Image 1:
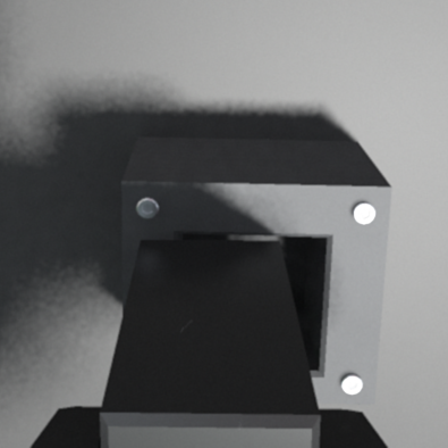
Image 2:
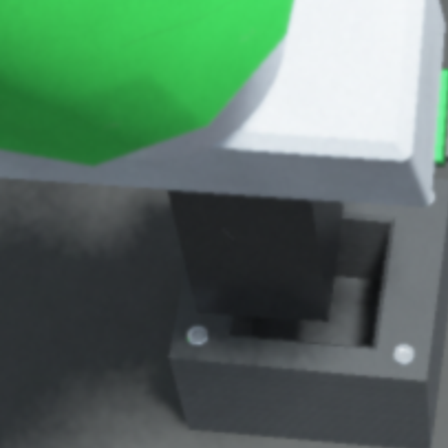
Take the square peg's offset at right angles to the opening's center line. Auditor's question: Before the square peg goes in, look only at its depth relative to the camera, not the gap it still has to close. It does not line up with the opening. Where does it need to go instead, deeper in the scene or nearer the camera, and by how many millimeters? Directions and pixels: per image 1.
Deeper in the scene, 2 mm
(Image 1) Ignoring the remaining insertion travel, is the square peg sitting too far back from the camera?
No.
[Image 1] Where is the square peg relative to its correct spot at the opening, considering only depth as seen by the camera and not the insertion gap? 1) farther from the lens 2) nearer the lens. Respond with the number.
2
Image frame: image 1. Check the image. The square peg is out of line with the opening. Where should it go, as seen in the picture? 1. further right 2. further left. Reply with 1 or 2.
1
